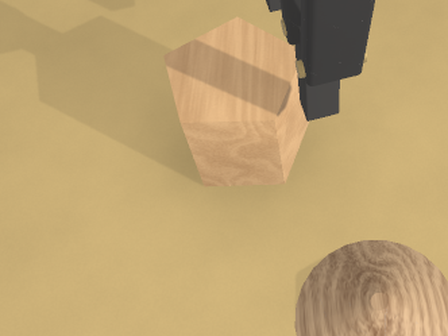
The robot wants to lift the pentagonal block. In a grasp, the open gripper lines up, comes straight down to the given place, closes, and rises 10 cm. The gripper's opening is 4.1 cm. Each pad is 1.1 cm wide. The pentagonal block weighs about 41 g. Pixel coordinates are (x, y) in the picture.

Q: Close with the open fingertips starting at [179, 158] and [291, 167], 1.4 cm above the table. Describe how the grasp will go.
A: It's held firmly, and lifts cleanly.
